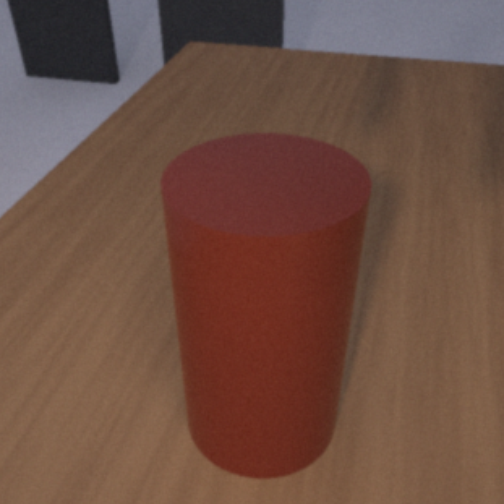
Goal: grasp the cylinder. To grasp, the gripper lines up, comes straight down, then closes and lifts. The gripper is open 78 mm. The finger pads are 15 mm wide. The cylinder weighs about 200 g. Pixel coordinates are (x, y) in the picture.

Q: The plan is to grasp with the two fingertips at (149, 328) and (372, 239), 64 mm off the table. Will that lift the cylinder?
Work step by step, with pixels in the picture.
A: Way in: clear.
The fingers overlap it by 32 mm from their tips.
Width at the pads: 53 mm
Once gripped, the pads press on it head-on.
Weight: about 200 g
Center of mass: (263, 316), 2 mm horizontally from the middle of where it's gripped
The pads can hold that.
Answer: Yes
